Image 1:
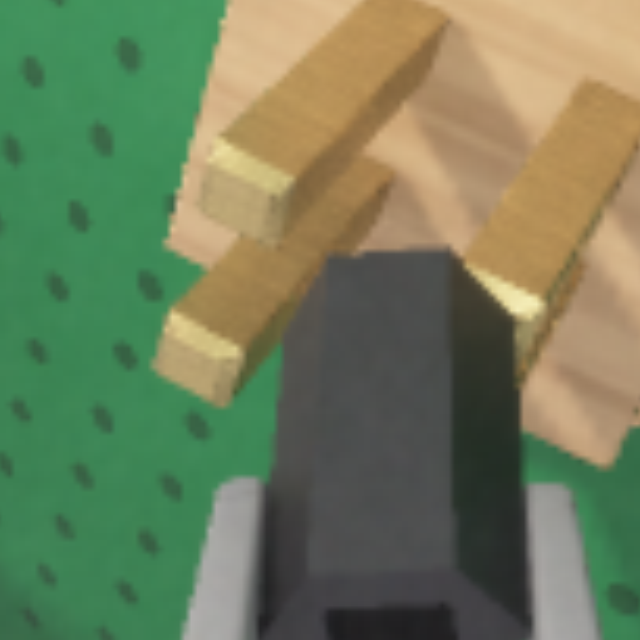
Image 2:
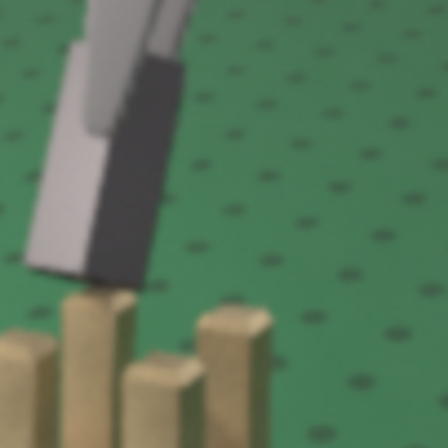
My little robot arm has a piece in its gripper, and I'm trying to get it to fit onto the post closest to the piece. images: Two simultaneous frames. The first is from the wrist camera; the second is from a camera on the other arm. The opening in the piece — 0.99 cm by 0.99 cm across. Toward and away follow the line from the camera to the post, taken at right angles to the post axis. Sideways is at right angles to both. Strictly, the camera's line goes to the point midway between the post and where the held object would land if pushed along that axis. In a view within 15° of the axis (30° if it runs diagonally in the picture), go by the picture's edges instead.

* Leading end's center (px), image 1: (398, 322)
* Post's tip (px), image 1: (481, 326)
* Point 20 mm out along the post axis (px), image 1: (400, 451)
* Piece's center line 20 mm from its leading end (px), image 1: (396, 482)
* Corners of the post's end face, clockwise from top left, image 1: (456, 278), (531, 314), (505, 372), (433, 336)
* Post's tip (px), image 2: (99, 293)
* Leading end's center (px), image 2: (84, 280)
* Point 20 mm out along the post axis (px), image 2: (100, 173)
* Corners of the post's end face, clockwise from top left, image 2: (67, 295), (89, 284), (131, 290), (110, 302)
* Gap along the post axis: 4 mm
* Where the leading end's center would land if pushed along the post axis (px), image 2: (84, 304)
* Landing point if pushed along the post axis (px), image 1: (414, 300)
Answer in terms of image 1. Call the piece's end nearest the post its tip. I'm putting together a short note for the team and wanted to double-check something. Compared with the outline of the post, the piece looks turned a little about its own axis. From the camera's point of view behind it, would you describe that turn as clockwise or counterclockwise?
Counterclockwise
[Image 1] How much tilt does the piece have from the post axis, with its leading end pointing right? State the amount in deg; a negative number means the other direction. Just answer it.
-23.3
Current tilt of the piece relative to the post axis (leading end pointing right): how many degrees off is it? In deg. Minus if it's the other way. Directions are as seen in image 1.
-23.3
